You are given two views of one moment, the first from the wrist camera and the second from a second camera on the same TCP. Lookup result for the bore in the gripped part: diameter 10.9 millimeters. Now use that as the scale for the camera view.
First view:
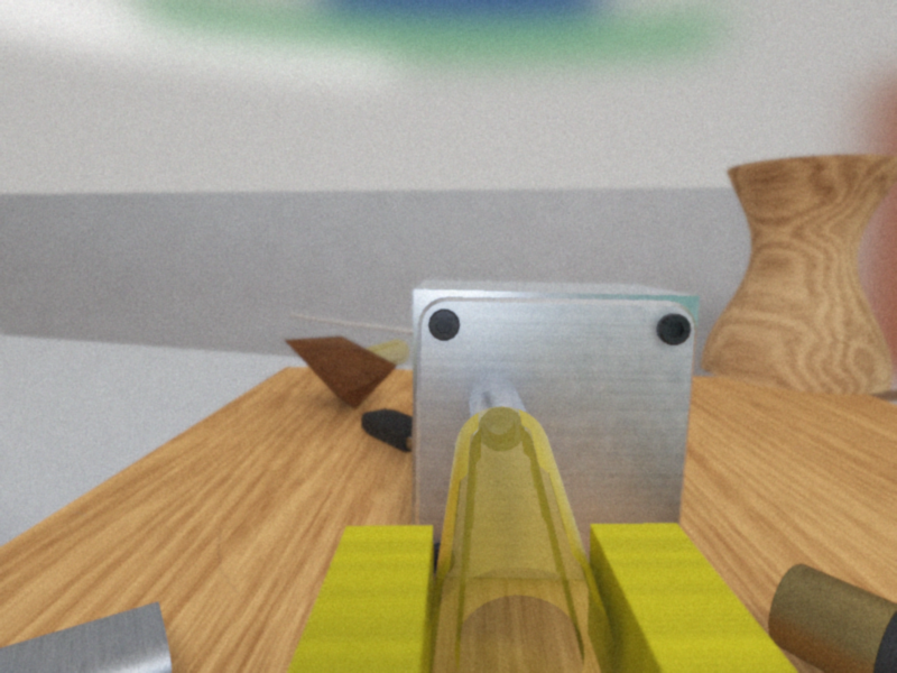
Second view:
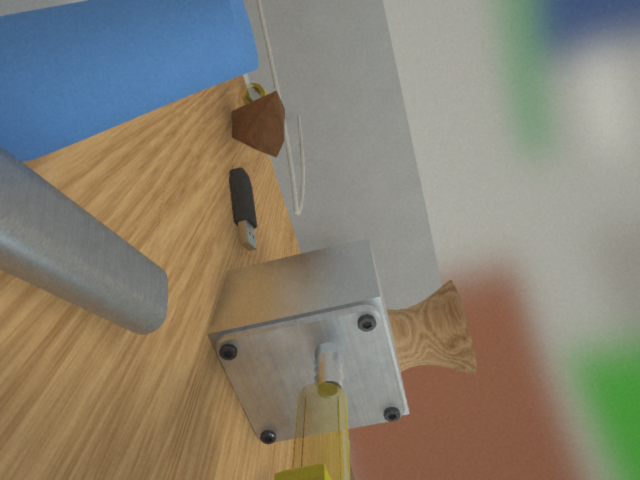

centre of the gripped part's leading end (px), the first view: [502, 451]
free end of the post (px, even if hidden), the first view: [501, 429]
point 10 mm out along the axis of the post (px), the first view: [506, 449]
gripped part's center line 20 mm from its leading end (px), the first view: [506, 504]
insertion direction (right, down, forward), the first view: [0.00, -0.15, 0.99]
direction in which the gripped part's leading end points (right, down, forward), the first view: [0.05, -0.15, 0.99]
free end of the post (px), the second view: [329, 390]
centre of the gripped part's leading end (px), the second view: [322, 400]
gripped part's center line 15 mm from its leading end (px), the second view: [321, 438]
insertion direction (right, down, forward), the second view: [0.00, -0.47, 0.88]
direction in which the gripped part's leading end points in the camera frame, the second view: [0.02, -0.43, 0.90]
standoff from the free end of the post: 3.9 mm
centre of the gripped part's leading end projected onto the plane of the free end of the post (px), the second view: [322, 391]
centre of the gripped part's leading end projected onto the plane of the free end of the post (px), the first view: [500, 443]
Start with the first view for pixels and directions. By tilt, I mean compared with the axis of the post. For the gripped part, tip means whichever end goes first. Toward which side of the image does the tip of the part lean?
Right
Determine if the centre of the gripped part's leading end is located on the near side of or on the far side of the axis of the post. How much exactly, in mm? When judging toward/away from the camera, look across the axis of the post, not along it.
2.5 mm to the far side
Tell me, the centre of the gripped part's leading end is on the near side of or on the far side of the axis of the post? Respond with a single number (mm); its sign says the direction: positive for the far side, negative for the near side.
+2.5
